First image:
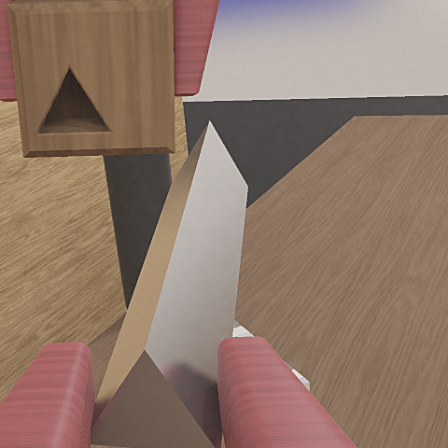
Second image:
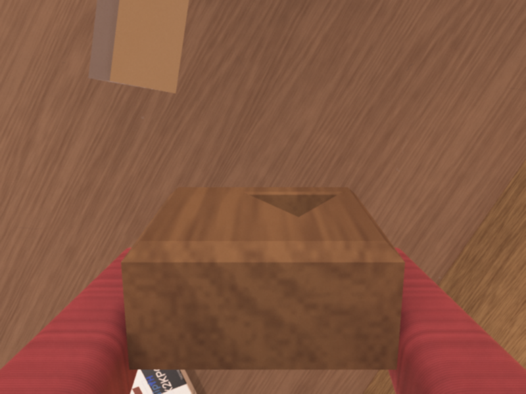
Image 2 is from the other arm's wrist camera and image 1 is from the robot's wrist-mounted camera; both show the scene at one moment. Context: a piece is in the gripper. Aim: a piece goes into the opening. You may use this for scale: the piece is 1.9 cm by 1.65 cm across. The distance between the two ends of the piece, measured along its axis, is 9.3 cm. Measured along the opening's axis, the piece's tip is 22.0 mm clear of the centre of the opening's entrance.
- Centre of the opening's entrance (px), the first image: (72, 111)
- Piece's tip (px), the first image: (209, 164)
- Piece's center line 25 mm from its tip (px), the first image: (199, 206)
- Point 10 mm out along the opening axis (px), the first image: (68, 119)
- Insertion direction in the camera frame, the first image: [-0.02, -0.42, 0.91]
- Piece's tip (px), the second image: (125, 84)
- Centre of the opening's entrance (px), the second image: (294, 199)
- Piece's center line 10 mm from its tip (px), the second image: (131, 34)
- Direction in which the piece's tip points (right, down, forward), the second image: [-0.17, 0.97, 0.16]
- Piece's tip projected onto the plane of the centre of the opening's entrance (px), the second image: (132, 188)
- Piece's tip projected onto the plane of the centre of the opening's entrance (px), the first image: (202, 142)

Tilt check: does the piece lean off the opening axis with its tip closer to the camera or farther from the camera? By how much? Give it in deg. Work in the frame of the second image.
4 degrees closer

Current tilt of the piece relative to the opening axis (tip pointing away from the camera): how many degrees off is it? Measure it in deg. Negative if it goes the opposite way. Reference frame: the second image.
-4

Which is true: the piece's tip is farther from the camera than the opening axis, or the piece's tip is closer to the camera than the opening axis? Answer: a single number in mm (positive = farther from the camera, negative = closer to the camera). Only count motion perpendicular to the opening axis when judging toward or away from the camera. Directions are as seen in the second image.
13.0

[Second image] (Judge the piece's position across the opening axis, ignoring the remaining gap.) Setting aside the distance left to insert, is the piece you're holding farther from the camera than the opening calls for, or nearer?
Farther

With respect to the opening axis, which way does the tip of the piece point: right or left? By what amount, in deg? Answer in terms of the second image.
10 degrees left

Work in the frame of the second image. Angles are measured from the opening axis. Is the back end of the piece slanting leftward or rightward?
It slants rightward.

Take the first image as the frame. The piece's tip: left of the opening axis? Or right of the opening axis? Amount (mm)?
34.8 mm right

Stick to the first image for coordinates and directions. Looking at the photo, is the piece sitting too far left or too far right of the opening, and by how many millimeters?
Too far right, 34.8 mm

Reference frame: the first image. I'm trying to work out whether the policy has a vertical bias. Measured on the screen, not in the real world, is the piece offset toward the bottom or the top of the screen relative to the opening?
Bottom

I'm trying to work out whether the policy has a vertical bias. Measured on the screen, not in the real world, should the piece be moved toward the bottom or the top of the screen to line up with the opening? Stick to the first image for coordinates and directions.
Top
